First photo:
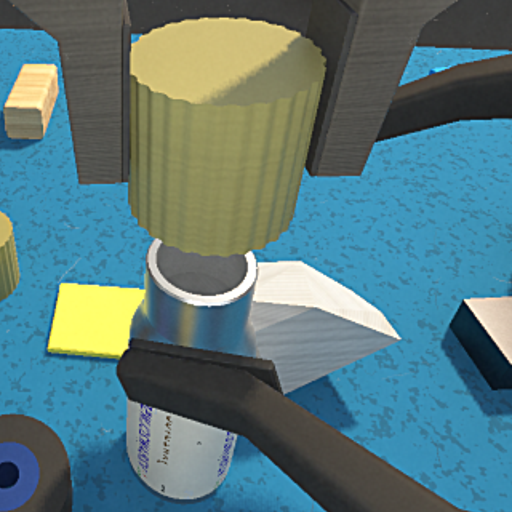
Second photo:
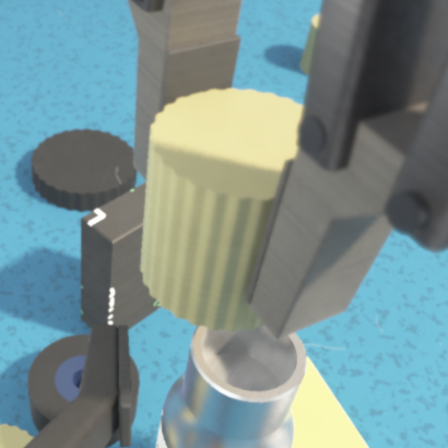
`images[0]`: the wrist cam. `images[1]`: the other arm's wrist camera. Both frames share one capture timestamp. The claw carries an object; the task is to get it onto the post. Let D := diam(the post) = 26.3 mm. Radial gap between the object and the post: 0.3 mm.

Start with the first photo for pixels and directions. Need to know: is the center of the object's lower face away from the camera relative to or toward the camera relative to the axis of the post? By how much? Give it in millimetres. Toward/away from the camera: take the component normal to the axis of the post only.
11.3 mm toward
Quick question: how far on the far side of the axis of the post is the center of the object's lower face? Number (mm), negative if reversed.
-11.3
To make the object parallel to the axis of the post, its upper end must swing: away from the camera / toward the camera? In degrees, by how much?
1° away
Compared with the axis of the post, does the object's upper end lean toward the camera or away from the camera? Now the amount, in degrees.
1° toward
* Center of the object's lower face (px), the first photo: [208, 198]
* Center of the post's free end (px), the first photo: [201, 260]
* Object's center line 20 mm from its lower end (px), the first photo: [216, 109]
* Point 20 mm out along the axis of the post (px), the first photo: [209, 196]
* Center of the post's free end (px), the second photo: [249, 350]
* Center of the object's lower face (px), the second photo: [220, 269]
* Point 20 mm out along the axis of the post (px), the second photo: [266, 292]
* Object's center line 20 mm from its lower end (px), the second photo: [236, 187]
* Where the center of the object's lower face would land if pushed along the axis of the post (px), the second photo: [201, 357]
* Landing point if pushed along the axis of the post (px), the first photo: [196, 296]
